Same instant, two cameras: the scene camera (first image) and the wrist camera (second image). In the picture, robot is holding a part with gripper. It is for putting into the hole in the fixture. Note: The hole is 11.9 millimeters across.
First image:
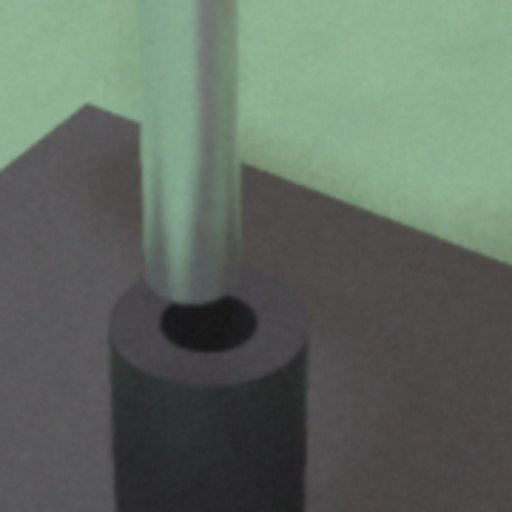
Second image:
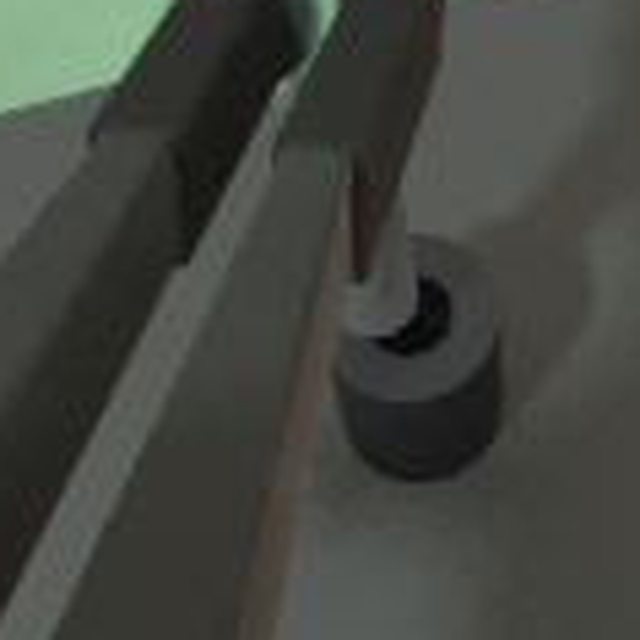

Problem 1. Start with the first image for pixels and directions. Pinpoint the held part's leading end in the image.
(192, 281)
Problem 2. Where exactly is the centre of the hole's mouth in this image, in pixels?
(208, 322)
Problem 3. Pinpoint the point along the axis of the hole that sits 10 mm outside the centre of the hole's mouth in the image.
(208, 255)
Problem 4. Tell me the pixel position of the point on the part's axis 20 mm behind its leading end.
(190, 140)
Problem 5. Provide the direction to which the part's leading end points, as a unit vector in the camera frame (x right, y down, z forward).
[-0.02, 0.77, 0.64]
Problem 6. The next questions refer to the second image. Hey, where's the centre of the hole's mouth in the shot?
(409, 315)
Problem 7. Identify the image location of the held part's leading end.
(376, 300)
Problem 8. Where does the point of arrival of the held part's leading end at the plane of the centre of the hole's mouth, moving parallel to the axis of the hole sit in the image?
(381, 327)
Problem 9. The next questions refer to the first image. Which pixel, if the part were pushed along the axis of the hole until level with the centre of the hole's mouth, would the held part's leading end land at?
(193, 341)
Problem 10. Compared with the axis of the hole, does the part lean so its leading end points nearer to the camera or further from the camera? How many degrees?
0°
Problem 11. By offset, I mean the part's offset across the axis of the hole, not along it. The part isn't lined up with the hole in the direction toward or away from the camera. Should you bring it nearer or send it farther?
Farther
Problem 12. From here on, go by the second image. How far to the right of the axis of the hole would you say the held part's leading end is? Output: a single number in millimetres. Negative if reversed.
-3.9
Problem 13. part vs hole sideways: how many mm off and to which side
3.9 mm, left
